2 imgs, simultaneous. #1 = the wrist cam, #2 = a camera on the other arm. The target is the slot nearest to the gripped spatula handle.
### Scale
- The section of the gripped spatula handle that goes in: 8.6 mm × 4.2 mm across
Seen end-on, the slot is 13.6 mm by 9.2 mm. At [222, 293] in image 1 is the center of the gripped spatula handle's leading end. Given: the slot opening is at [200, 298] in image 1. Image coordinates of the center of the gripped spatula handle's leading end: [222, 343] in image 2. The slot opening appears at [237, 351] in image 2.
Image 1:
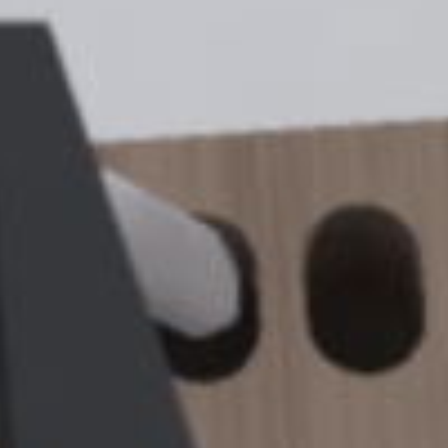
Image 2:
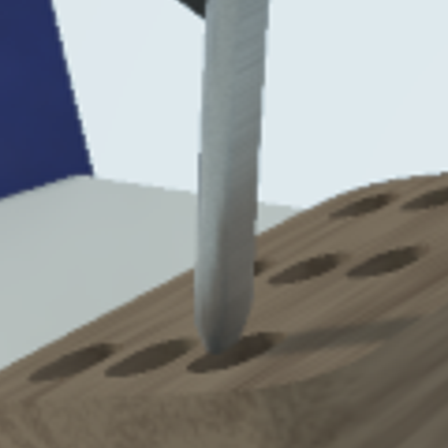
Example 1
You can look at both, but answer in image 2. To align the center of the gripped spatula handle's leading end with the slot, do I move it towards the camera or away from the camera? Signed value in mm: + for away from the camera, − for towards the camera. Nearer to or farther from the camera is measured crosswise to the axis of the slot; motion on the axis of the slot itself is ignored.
-1
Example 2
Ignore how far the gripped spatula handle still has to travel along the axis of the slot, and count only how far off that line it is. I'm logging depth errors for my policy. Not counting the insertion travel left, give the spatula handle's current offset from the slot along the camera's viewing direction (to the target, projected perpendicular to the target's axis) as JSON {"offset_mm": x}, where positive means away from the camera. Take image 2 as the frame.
{"offset_mm": 1}
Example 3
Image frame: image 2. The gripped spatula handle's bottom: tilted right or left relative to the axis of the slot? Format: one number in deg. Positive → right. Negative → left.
-14
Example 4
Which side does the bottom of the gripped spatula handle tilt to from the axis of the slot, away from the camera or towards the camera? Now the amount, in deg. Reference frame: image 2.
19° away
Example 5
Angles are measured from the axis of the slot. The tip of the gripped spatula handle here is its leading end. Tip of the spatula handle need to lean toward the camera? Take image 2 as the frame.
Yes
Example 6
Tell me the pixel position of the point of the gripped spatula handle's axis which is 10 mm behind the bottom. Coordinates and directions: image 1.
[162, 262]
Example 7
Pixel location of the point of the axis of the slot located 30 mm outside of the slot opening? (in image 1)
[173, 211]
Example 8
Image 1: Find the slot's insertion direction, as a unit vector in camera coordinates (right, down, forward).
[0.18, 0.29, 0.94]
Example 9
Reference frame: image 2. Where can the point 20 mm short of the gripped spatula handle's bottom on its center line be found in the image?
[228, 183]
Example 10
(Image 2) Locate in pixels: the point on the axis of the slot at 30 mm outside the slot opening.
[172, 91]
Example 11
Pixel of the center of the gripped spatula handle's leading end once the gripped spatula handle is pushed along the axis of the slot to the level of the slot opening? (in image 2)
[224, 352]
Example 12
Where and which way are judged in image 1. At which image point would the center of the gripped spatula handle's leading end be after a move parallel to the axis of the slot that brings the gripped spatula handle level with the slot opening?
[223, 296]
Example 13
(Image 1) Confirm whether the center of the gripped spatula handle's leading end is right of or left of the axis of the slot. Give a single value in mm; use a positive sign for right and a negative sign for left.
2
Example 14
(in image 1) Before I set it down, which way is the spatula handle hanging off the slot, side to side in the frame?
Right
